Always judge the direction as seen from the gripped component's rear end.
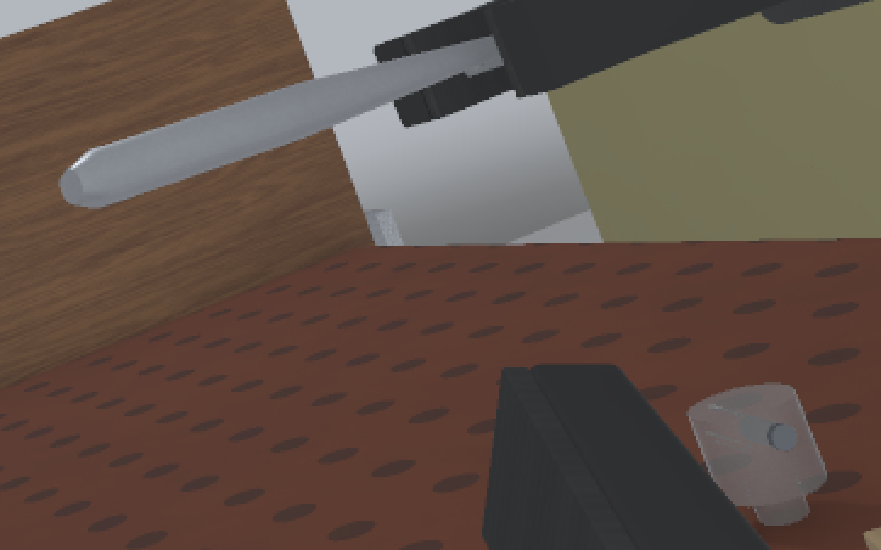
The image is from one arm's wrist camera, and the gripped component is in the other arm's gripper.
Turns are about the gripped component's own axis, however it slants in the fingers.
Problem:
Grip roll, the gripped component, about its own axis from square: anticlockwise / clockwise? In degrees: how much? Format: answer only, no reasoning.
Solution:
17° clockwise
